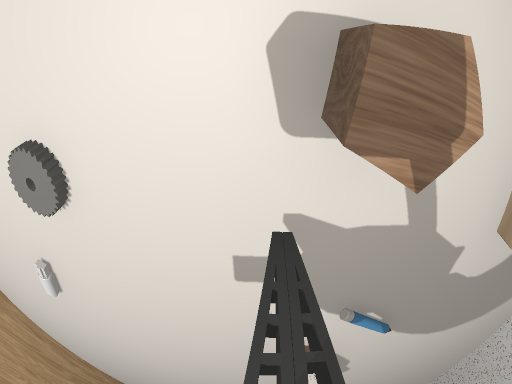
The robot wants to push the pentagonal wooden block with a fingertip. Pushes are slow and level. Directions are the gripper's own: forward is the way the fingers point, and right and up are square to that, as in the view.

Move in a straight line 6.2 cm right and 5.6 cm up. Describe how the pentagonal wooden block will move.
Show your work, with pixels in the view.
The push goes from [281, 236] to [447, 122].
In the view, it goes mostly right.
The center of mass is at [405, 98]. Projected to the push's height, it's at [409, 100].
The push's line passes below the center of mass.
Pushing right, below the center of mass, turns it counterclockwise.
Answer: It slides, and turns counterclockwise by about 50° (seen from above).

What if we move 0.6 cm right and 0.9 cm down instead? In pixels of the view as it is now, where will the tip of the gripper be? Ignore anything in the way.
[294, 250]

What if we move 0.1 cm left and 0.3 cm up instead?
[280, 232]

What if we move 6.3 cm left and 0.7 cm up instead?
[139, 217]

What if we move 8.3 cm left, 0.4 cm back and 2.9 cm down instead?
[123, 271]

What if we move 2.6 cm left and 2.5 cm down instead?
[224, 271]
